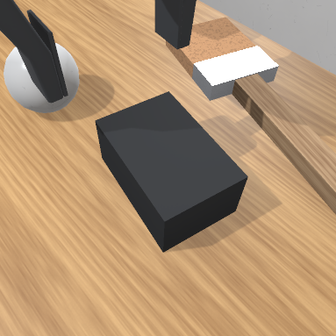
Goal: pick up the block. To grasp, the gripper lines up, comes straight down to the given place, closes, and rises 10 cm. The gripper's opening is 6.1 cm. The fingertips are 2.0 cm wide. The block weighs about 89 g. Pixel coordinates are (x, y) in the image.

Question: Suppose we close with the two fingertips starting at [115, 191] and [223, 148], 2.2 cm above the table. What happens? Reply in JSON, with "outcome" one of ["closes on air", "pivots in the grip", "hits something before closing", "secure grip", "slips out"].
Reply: {"outcome": "secure grip"}
